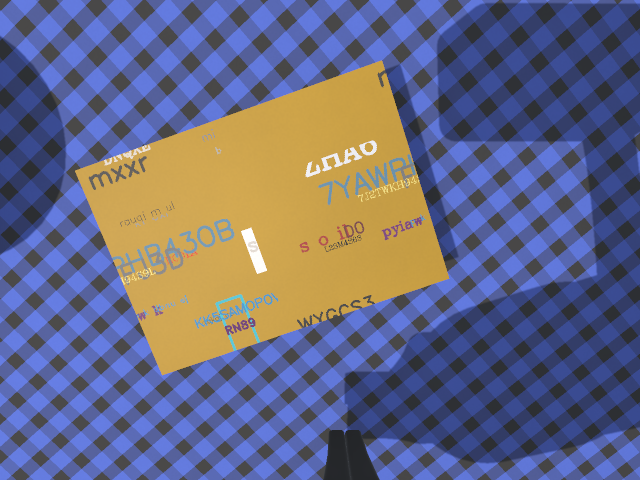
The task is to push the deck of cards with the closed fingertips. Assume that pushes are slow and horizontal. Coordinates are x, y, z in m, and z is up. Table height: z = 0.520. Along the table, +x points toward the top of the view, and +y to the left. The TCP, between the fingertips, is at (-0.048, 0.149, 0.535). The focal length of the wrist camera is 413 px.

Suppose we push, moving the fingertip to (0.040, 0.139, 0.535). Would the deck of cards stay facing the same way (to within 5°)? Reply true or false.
false
